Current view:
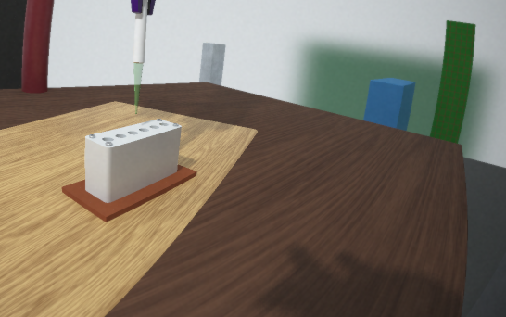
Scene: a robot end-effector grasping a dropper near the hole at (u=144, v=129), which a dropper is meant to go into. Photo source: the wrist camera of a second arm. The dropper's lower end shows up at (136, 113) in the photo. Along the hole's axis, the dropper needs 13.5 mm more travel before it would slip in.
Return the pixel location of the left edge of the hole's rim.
(138, 129)

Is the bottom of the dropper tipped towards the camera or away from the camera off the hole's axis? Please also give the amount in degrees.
2.6° towards

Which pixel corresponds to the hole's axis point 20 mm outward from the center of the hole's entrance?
(145, 109)

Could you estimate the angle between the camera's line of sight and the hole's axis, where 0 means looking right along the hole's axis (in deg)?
72.2

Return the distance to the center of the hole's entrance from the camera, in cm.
28.9 cm

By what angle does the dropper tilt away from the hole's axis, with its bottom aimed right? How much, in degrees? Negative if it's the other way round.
1.5

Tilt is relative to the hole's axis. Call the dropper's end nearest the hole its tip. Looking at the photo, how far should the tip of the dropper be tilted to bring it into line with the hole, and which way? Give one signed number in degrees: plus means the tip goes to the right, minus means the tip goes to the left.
-1.5°

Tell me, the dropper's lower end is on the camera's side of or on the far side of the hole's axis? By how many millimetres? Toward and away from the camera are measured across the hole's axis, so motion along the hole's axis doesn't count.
Hard to tell from this view: probably between 4 mm to the camera's side and 9 mm to the far side. I'd look again from closer, or from another side.

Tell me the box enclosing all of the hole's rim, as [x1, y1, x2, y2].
[138, 128, 149, 131]

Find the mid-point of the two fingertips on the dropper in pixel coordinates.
(142, 13)

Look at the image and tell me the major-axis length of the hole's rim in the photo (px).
11

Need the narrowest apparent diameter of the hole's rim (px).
3

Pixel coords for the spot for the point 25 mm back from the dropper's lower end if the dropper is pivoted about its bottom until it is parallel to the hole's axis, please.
(138, 87)

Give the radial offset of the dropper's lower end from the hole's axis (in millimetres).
10
